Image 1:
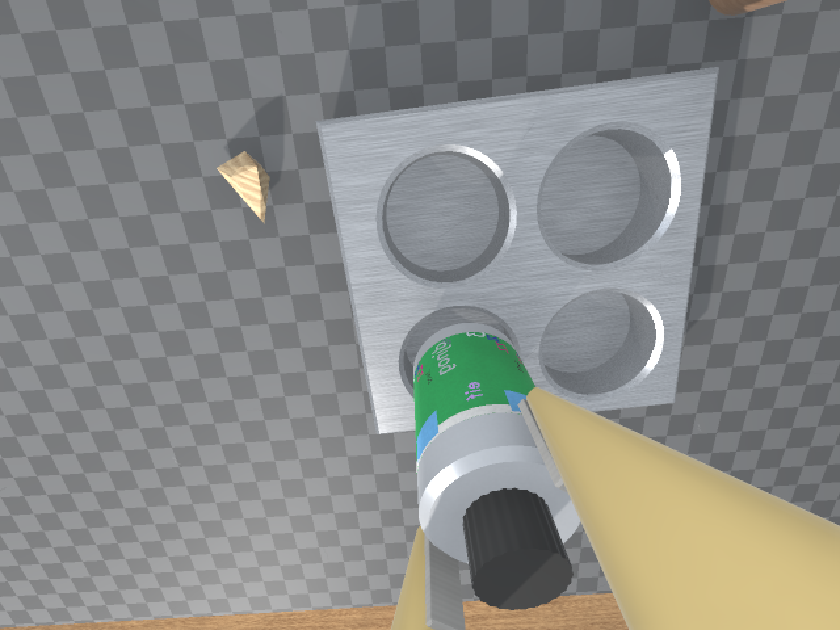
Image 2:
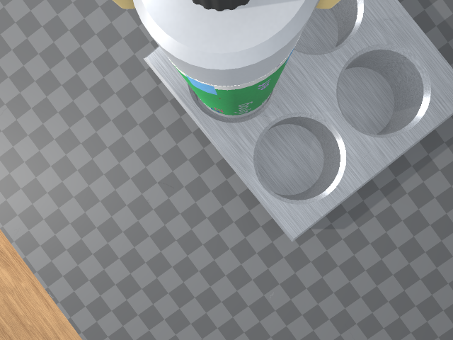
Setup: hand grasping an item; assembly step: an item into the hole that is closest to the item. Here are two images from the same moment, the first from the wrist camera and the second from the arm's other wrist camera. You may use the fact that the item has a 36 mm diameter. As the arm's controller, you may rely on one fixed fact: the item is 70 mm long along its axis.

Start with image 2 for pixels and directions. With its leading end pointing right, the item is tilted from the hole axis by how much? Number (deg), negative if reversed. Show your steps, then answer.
Leading end at (234, 78)
30 mm back along its center line: (231, 42)
If it were straight, that would be at (236, 35)
The difference has a component of 5.3 px left
At about 3.26 px/mm, that's 5.3 / 3.26 = 1.6 mm
Its rear end leans asin(1.6 / 30) = 3° that way, so its leading end points right
=> +3

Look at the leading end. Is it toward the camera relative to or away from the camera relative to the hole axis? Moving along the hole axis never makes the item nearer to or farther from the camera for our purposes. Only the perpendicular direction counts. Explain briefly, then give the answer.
Image 2: leading end at (234, 78), hole at (233, 76)
Image 1: leading end at (465, 366), hole at (459, 363)
Let g be the gap along the axis, d the offset away from image 2's camera, and s the offset to the right in image 2
s ≈ 0.6 mm
In image 2 it looks -0.8 mm out along the axis: 0.41 g + 0.91 d - 0.01 s = -0.8
In image 1 it looks 1.4 mm out along the axis: 0.47 g - 0.66 d - 0.58 s = 1.4
Solving: g = 1.5 mm, d = -1.6 mm
=> Toward

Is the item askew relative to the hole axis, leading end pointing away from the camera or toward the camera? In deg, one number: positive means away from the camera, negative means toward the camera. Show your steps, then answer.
If it were straight, the item would be seen about 23° from end-on
It's seen about 20° from end-on
Its rear end leans 23 - 20 = 3° toward the camera, so its leading end points away from the camera
=> +3
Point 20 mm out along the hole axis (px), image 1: (467, 394)
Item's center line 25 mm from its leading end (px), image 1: (477, 414)
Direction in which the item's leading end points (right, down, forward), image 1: [-0.04, -0.42, 0.91]
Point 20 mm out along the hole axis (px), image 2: (234, 51)
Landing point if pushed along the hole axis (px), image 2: (234, 79)
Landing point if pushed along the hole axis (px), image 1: (464, 364)
